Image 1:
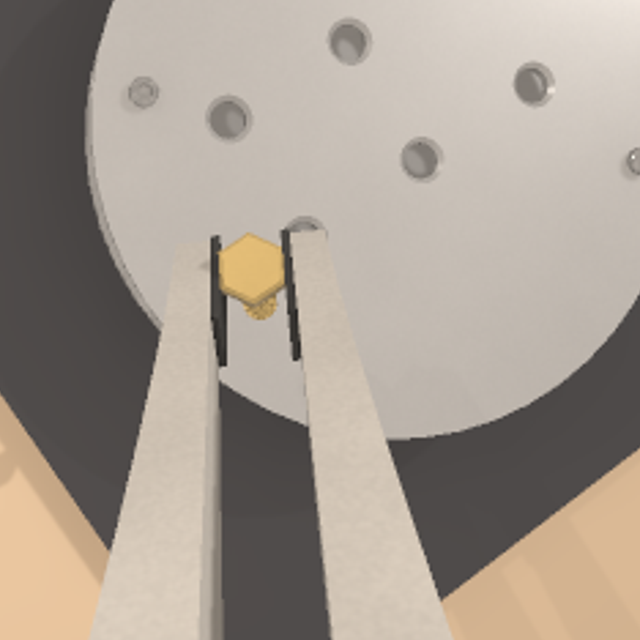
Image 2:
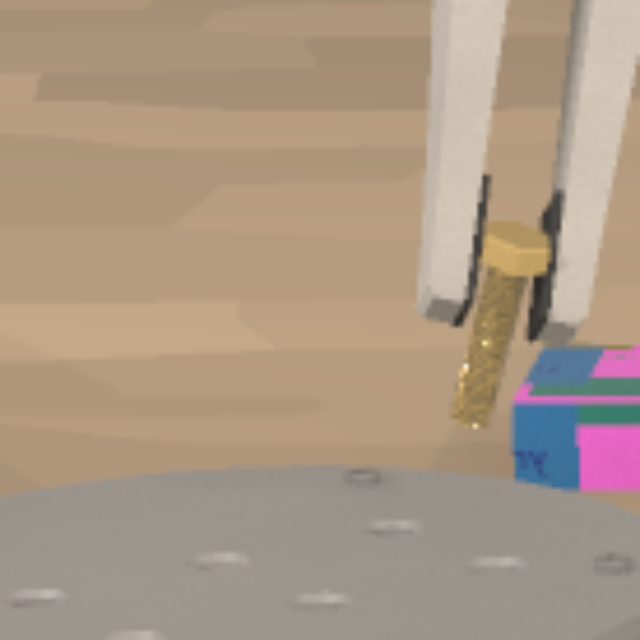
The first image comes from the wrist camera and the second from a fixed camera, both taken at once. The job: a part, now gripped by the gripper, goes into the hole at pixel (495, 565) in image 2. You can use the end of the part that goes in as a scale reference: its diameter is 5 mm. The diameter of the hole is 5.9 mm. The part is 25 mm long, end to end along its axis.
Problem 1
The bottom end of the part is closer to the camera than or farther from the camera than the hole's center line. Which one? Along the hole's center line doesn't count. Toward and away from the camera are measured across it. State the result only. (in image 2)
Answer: farther

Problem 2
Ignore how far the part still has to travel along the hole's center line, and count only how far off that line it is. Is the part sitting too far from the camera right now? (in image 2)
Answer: Yes

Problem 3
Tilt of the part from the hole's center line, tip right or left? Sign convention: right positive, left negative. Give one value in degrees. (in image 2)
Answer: -15

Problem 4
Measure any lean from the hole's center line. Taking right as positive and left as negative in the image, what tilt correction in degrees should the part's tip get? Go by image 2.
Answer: 15°

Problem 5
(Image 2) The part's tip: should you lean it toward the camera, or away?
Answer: toward

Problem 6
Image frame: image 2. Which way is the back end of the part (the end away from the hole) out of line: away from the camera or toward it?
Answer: Toward it
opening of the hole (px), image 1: [229, 119]
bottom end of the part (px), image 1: [260, 303]
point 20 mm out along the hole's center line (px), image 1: [258, 97]
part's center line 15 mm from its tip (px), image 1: [255, 283]
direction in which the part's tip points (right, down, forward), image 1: [0.08, 0.21, 0.97]
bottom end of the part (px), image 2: [469, 419]
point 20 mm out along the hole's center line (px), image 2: [488, 395]
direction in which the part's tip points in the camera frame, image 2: [-0.27, 0.83, 0.48]
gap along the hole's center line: 10.6 mm
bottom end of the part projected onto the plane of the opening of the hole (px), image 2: [473, 504]
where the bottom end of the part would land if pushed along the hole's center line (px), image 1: [244, 301]
